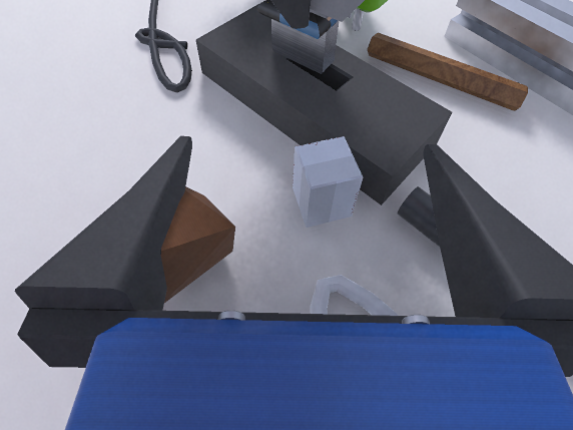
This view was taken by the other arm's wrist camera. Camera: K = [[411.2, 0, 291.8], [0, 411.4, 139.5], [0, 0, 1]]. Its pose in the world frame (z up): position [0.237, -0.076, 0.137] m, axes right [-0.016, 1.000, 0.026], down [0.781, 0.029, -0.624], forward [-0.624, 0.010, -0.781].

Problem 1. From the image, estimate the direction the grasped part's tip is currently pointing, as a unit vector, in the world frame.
[0.00, 0.01, -1.00]
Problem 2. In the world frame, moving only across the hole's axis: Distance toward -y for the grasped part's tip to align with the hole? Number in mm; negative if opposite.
-7.0
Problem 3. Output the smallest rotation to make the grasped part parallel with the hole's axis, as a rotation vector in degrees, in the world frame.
[-1, 0, 0]
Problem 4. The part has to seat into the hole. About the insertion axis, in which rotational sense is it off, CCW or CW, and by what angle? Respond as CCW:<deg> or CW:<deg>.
CCW:7
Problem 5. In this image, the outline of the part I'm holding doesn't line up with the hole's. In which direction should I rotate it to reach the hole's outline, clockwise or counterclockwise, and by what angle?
Clockwise, 7°.
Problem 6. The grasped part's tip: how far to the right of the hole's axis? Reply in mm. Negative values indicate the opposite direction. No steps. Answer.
-7.4
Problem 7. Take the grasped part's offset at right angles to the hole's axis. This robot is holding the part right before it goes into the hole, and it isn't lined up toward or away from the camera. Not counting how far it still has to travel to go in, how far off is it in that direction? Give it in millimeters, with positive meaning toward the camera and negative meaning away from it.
-5.9 mm
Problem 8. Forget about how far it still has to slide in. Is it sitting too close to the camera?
No
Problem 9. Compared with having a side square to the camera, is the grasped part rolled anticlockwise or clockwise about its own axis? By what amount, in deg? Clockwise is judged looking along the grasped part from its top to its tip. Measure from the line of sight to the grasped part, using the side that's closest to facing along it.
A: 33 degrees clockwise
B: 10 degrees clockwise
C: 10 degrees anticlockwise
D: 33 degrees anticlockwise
A
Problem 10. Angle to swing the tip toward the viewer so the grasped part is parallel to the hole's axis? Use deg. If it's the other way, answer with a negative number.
0
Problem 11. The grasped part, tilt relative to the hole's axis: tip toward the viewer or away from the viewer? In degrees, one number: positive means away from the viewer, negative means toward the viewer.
0
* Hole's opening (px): (319, 67)
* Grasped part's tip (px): (302, 57)
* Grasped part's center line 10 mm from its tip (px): (303, 38)
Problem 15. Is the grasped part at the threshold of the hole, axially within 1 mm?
Yes
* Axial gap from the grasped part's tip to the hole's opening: 0.3 mm
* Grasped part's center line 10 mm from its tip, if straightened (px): (303, 38)
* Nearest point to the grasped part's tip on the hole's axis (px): (319, 67)
